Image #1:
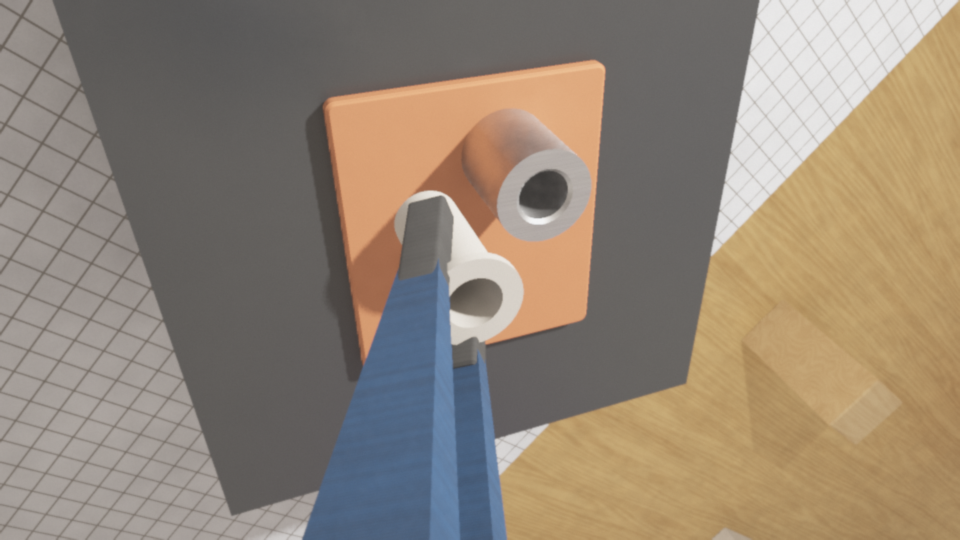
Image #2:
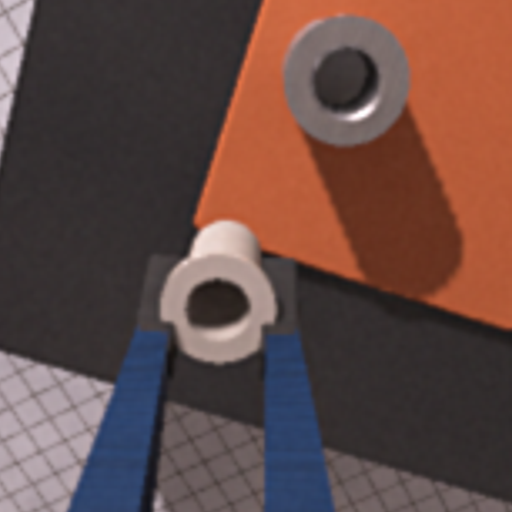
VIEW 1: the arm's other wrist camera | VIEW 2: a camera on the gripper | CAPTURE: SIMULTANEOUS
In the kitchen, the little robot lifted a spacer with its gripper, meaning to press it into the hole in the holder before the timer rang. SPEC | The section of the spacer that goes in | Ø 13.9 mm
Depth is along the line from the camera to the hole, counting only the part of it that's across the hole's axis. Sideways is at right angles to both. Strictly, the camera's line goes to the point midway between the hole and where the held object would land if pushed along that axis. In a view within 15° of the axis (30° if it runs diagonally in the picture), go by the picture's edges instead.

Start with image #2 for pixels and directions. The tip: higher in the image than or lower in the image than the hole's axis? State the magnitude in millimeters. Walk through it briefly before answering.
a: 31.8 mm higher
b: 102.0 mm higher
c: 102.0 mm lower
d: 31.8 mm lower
Tip at [226, 254], hole at [347, 82]
Gap along the axis ≈ 22.9 mm
Pushed straight in, it lands at [231, 226]
Its miss has a component of 143.9 px toward the bottom of the picture
Scale that way ≈ 4.52 px/mm
Offset = 143.9 / 4.52 = 31.8 mm
Answer: d
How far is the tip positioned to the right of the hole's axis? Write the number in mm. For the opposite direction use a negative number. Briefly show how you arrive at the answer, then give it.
Tip at [226, 254], hole at [347, 82]
Gap along the axis ≈ 22.9 mm
Pushed straight in, it lands at [231, 226]
Its miss has a component of 114.2 px left
Scale that way ≈ 4.51 px/mm
Offset = 114.2 / 4.51 = 25.3 mm
Answer: -25.3
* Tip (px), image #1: [426, 220]
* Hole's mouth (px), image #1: [545, 197]
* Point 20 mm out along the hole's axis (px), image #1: [578, 234]
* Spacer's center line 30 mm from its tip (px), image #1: [472, 299]
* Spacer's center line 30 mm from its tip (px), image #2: [218, 307]
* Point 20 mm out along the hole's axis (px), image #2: [357, 90]
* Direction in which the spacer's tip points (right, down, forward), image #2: [0.00, -0.33, 0.94]
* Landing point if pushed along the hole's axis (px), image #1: [399, 174]
